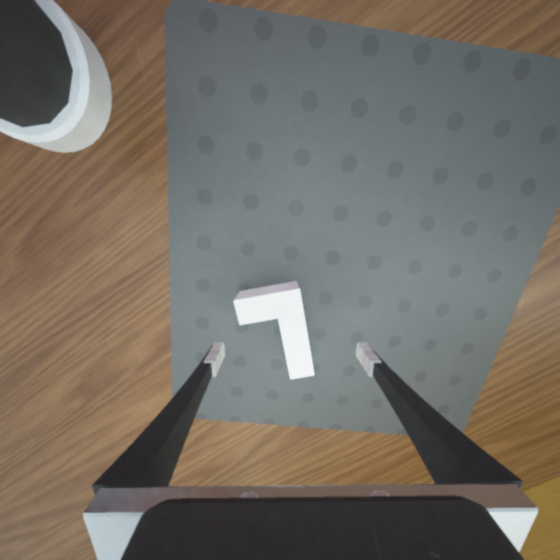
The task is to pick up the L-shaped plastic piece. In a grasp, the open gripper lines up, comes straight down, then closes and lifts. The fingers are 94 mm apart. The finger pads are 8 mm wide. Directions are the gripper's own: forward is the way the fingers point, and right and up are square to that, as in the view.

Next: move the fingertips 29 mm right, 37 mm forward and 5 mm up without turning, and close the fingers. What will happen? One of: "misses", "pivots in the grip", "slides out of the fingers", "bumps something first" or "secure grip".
bumps something first

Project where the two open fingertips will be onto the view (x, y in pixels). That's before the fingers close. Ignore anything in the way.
(267, 319) and (372, 319)
